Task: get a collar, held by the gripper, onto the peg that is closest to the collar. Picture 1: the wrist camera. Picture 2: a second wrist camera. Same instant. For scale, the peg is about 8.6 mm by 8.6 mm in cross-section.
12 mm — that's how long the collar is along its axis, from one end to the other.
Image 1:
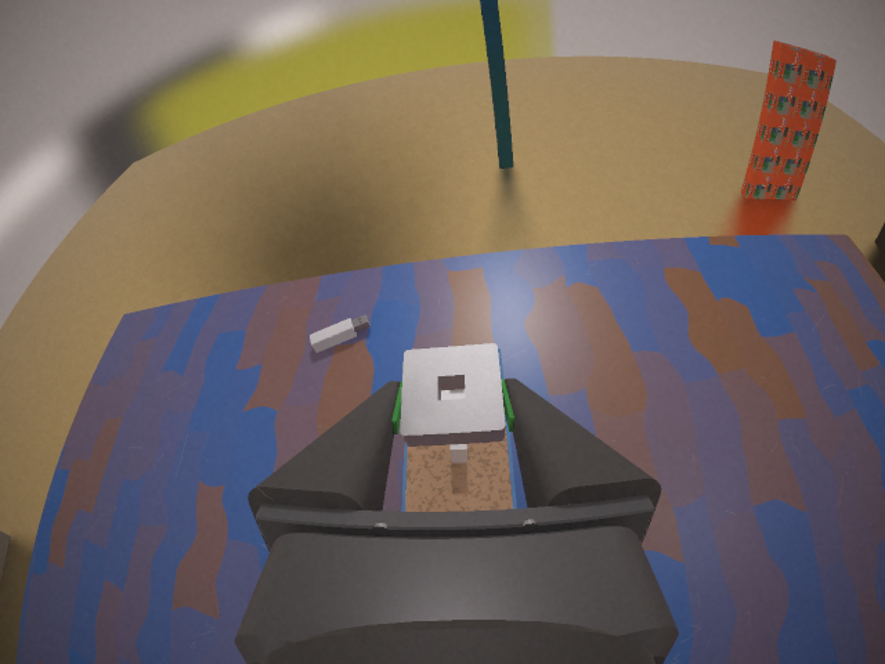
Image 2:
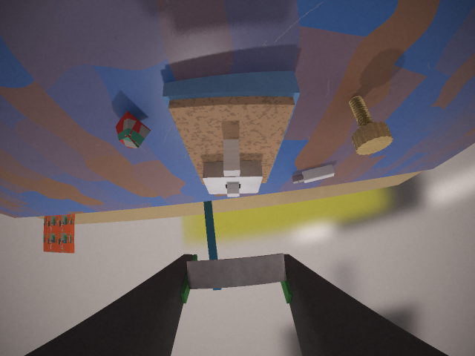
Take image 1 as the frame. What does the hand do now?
Swing the collar's back end 4 deg to the right, pivoting on its leading end. Move the collar 0.8 mm to the right and 1.3 mm away from the viewer. Then push it straight on.
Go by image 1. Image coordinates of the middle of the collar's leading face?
x=453, y=401
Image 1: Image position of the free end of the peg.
x=458, y=441
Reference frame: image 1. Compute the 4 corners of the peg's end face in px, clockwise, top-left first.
x=449, y=434, x=466, y=433, x=467, y=449, x=450, y=449
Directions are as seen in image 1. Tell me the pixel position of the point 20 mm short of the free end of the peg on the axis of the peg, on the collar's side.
x=457, y=424
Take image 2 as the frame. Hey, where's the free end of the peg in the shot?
x=231, y=173
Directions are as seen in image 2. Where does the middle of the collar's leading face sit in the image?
x=235, y=258
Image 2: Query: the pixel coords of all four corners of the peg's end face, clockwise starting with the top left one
x=223, y=170, x=240, y=170, x=239, y=176, x=224, y=176
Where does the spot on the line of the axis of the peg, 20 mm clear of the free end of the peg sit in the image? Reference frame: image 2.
x=232, y=210
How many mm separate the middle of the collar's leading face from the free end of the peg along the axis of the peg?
44.1 mm
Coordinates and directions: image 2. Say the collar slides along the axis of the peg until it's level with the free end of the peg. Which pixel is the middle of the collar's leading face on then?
x=233, y=172
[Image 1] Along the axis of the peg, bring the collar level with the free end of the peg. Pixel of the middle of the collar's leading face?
x=456, y=444
